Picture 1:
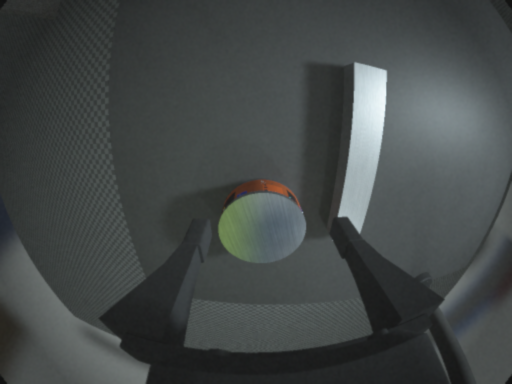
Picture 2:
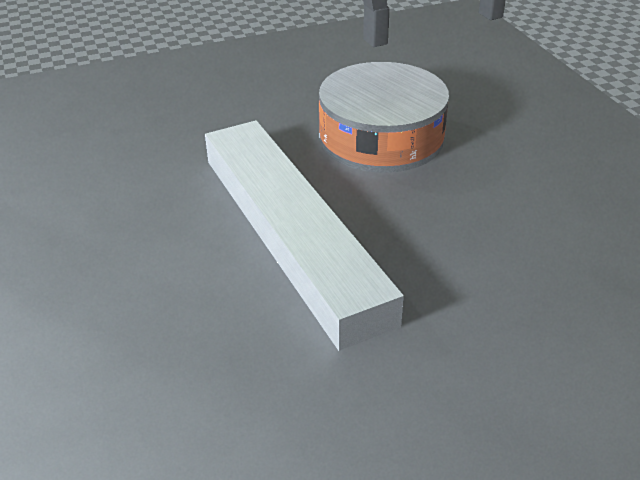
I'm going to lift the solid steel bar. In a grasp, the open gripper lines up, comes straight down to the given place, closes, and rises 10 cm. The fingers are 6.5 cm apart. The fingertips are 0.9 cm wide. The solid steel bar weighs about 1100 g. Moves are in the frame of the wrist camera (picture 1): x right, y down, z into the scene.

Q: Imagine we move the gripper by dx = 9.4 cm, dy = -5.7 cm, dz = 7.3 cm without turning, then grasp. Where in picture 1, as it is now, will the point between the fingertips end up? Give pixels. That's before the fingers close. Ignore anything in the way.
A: [359, 154]

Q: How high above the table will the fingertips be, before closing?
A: 1.2 cm

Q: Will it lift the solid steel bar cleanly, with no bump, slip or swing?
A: Yes.

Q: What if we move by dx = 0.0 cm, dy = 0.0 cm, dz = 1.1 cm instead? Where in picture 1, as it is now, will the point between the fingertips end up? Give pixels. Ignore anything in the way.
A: [271, 225]

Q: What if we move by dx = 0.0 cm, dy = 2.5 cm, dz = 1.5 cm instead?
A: [270, 263]

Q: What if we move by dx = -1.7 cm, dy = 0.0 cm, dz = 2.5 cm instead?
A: [243, 220]

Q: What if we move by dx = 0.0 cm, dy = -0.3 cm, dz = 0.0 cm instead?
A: [272, 222]

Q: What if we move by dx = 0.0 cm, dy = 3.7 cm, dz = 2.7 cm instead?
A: [268, 271]

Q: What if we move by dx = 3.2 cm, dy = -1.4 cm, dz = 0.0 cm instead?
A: [331, 200]

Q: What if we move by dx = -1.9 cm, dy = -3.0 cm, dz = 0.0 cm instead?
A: [236, 170]

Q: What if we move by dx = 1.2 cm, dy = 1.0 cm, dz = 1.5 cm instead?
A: [289, 238]
